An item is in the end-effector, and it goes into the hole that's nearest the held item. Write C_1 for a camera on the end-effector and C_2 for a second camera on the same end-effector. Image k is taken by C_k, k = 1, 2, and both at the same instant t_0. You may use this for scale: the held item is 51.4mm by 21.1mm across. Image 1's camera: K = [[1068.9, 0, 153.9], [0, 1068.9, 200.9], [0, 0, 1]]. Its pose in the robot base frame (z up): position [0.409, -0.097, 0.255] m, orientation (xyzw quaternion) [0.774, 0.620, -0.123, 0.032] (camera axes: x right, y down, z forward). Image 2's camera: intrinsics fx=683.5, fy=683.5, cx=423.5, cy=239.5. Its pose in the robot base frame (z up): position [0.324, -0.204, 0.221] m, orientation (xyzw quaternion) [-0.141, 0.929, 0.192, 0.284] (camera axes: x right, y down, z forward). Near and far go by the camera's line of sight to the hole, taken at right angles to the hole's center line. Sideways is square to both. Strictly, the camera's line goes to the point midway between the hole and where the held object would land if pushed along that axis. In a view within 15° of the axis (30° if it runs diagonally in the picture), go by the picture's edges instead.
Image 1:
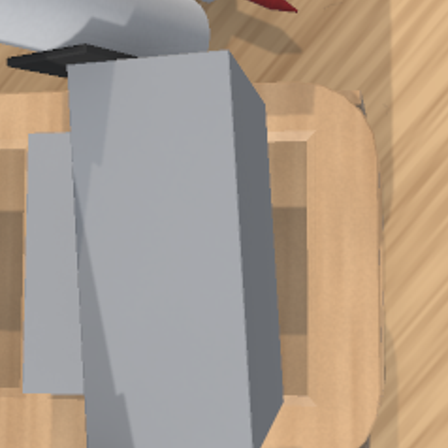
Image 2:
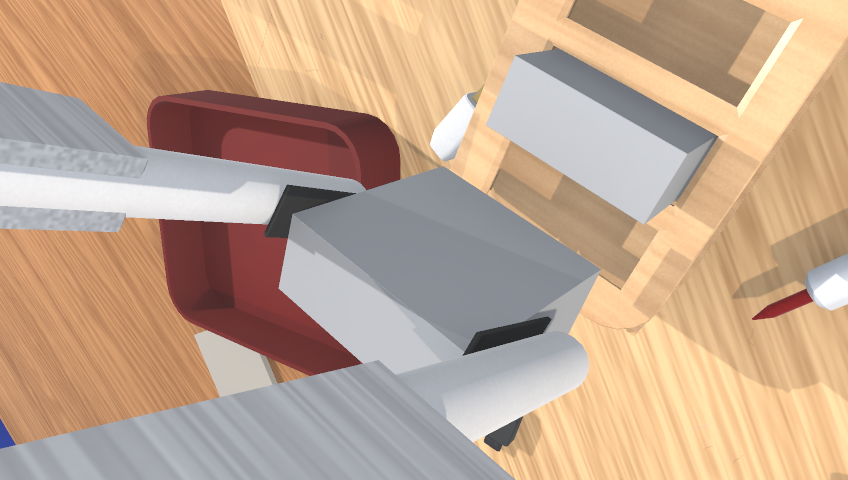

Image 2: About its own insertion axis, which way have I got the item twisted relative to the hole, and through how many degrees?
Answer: Counterclockwise, through 3 degrees.

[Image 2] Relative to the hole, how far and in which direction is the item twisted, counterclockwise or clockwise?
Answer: It's twisted 3° counterclockwise.

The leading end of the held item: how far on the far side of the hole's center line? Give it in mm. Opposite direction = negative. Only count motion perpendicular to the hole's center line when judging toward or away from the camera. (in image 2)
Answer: -1.2

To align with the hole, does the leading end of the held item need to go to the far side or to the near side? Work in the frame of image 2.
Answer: Far side

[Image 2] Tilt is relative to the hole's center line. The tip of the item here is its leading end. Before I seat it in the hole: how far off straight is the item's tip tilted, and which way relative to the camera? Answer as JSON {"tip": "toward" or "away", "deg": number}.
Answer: {"tip": "toward", "deg": 4}
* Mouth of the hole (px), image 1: (252, 266)
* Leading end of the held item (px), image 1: (214, 255)
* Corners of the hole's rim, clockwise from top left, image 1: (199, 142), (306, 140), (307, 396), (198, 393)
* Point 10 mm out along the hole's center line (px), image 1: (245, 264)
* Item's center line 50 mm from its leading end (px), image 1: (162, 258)
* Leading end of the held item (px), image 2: (504, 247)
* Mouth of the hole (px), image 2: (563, 213)
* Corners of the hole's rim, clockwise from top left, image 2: (510, 138), (657, 231), (619, 291), (483, 198)
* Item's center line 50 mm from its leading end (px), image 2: (373, 313)
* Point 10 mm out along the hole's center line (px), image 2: (549, 222)
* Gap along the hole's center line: 38.8 mm
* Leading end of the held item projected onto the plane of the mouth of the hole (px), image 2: (566, 211)
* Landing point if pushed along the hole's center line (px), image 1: (246, 265)
